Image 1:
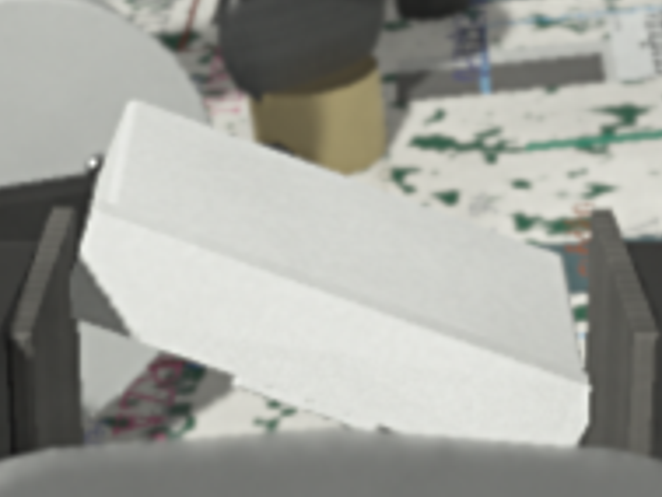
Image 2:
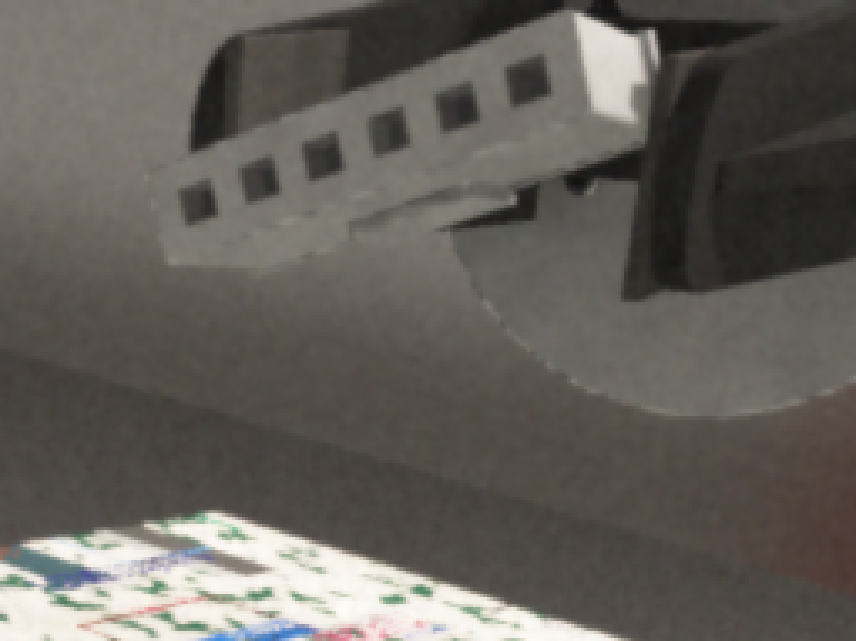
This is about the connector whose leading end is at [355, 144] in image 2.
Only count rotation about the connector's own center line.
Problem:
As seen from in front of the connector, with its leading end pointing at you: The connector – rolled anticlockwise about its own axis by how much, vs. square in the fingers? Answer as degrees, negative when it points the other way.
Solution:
22
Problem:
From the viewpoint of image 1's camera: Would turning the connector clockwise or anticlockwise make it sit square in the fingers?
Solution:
anticlockwise
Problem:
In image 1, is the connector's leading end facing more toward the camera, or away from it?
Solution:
away
